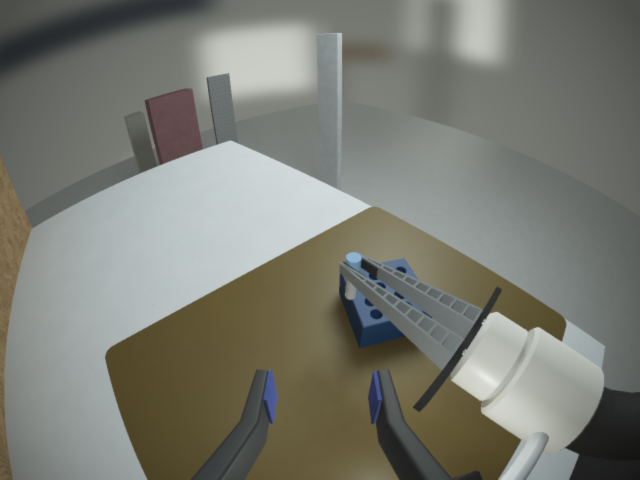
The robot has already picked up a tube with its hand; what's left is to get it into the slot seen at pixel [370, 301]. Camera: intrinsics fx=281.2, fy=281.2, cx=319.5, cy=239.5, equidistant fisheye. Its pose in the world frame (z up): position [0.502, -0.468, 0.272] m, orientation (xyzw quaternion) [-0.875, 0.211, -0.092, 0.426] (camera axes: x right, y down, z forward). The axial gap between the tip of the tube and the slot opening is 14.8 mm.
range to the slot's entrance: 30.0 cm
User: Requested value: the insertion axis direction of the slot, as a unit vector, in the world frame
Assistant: [0.00, 0.00, -1.00]
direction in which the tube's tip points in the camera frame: [0.02, 0.78, 0.62]
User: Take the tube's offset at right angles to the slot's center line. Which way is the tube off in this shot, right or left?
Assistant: It's off to the left.
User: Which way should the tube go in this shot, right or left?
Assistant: It should go right.
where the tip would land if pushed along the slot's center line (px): (349, 305)
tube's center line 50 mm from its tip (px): (353, 258)
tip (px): (350, 296)
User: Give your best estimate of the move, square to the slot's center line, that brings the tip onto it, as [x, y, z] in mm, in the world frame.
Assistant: [22.0, -6.5, 0.0]
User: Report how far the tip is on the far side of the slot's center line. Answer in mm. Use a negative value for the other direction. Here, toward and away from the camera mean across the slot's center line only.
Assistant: -8
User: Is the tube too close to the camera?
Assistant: Yes.
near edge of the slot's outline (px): (370, 305)
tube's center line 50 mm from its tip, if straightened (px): (353, 258)
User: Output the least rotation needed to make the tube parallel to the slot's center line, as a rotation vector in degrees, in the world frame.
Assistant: [0, 0, 0]
